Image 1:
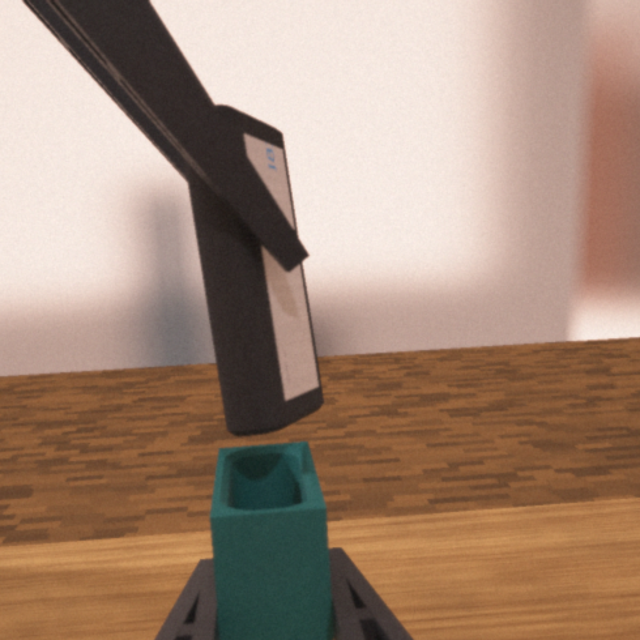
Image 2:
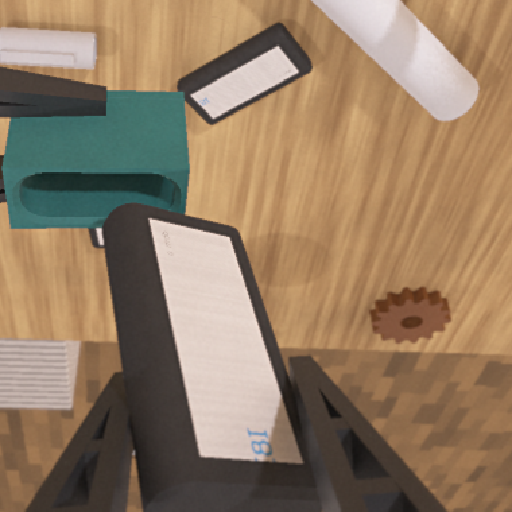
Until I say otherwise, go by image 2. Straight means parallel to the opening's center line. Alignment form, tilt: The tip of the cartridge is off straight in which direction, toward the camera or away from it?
The tip is off straight by 4.7° away from the camera.
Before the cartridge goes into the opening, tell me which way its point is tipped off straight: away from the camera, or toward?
Away
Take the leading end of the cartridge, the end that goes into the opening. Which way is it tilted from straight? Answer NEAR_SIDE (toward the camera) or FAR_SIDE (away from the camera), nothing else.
FAR_SIDE
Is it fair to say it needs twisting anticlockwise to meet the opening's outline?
Yes
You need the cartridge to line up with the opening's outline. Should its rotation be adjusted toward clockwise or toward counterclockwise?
It should be adjusted toward counterclockwise.
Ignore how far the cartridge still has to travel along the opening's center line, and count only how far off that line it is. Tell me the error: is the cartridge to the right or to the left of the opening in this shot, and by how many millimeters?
To the right, 14.7 millimeters
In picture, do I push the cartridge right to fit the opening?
No
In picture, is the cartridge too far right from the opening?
Yes
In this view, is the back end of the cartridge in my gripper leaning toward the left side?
No
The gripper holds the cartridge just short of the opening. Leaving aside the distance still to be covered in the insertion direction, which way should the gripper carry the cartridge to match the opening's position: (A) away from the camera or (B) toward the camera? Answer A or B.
B
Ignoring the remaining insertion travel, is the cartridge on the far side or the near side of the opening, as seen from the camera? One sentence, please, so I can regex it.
It is on the far side.
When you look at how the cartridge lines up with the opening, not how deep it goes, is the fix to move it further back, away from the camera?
No
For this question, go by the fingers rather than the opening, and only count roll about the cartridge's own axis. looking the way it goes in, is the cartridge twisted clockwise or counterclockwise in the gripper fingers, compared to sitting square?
clockwise
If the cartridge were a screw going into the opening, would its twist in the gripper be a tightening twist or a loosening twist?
It would be a tightening twist of 31.6 degrees.
